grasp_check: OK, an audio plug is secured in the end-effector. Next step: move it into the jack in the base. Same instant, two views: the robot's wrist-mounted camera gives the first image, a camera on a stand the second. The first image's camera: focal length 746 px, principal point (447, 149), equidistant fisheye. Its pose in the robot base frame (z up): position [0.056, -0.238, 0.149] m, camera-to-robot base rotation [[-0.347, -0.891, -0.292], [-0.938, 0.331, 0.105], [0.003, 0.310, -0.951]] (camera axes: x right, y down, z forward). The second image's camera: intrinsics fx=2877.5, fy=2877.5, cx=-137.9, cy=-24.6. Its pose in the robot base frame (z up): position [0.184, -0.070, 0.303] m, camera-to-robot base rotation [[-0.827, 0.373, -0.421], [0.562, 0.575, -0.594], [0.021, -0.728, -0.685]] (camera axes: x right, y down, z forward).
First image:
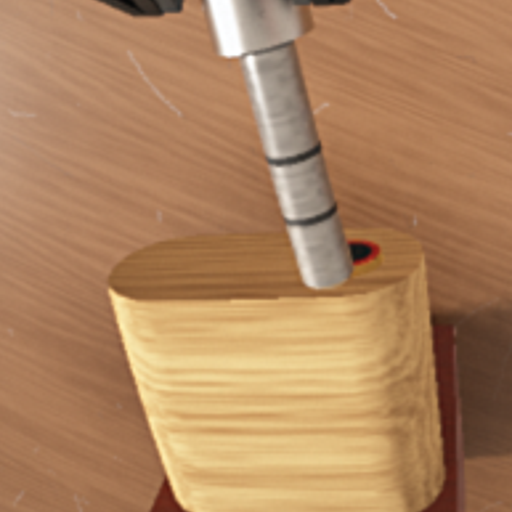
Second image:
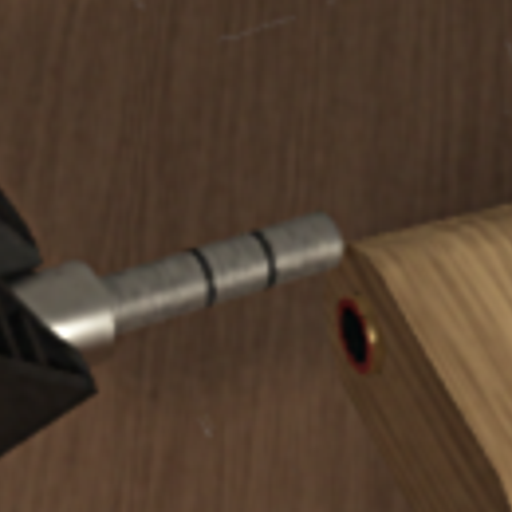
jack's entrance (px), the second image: (354, 335)
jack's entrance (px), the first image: (350, 252)
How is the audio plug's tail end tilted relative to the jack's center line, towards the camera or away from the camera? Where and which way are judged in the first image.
towards
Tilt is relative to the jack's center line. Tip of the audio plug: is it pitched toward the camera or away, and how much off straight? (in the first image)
Away, 2°
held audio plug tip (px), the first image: (330, 279)
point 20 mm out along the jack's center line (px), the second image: (190, 376)
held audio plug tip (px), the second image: (332, 237)
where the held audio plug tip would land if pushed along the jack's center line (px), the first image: (335, 316)
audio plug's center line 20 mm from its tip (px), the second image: (171, 286)
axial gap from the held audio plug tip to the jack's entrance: 5.2 mm
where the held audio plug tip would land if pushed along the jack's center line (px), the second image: (375, 227)
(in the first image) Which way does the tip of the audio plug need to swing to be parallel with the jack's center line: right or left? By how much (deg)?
7° left
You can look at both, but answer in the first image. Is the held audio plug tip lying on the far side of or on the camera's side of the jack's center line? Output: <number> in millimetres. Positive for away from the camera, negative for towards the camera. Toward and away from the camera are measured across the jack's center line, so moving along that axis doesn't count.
-17.8
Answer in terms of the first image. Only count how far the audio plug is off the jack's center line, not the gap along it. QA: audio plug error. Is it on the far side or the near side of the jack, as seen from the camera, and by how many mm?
Near side, 17.8 mm
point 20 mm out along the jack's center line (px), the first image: (333, 120)
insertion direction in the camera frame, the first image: [0.07, 0.95, 0.31]
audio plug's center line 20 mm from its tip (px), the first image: (286, 125)
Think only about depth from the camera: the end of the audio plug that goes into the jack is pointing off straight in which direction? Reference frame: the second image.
Away from the camera
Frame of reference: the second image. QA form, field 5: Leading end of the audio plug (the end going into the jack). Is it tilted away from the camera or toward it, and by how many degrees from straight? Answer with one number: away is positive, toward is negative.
7°
